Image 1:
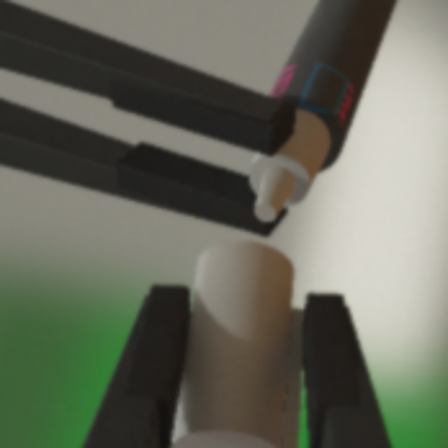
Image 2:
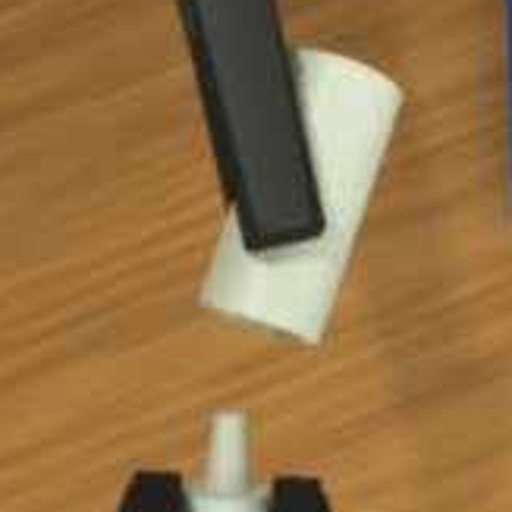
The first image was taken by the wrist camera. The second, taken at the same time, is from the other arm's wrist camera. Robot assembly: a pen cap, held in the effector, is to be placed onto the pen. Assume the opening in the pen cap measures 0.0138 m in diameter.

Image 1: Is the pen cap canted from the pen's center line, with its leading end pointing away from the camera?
No

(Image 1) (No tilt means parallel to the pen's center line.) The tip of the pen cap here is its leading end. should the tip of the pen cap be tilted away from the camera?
yes

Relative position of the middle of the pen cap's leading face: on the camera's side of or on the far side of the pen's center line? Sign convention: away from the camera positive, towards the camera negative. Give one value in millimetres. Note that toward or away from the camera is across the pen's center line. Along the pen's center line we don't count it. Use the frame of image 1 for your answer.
3.0

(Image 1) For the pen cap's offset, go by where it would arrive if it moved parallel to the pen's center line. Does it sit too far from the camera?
Yes.

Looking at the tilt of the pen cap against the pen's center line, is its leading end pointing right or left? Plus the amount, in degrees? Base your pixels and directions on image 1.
14° left
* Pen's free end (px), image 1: [265, 212]
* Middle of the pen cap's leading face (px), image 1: [246, 267]
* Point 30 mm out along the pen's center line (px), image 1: [216, 324]
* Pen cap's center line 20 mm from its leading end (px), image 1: [235, 372]
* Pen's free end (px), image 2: [230, 413]
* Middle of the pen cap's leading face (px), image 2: [258, 324]
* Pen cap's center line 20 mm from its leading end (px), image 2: [307, 178]
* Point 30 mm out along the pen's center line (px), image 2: [240, 181]
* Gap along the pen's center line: 12.0 mm
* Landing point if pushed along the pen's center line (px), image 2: [253, 414]
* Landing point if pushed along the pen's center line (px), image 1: [264, 226]
